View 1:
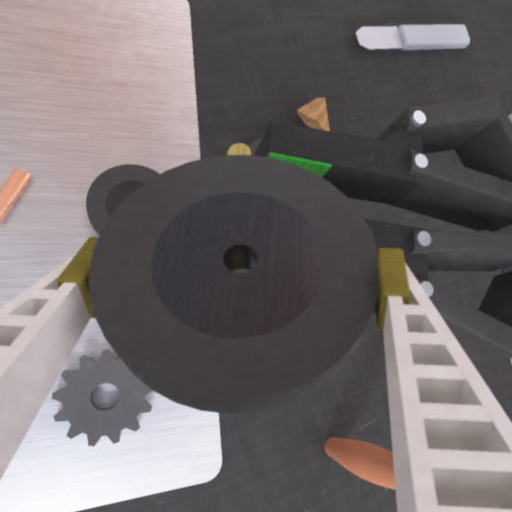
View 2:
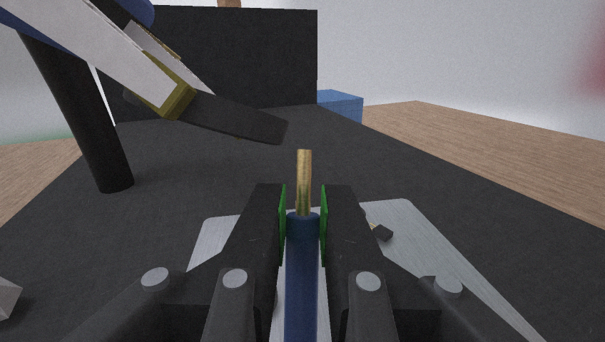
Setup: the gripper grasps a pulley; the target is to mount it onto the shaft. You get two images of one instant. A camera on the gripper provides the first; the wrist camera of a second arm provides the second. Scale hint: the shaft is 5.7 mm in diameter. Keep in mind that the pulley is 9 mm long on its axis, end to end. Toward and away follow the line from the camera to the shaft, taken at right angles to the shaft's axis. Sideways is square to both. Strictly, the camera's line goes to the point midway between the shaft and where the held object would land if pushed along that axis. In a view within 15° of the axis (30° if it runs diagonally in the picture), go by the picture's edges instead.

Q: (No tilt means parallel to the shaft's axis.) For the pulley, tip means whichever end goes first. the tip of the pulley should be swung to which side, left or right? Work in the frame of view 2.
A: right

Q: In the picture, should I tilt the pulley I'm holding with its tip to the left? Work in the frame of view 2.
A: No

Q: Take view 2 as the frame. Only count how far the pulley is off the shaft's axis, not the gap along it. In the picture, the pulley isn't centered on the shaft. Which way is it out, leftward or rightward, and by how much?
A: Leftward, 34.2 mm

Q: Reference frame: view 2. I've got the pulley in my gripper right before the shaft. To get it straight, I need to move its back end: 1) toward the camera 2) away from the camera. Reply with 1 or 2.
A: 2

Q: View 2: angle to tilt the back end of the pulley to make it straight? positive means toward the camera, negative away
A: -9°
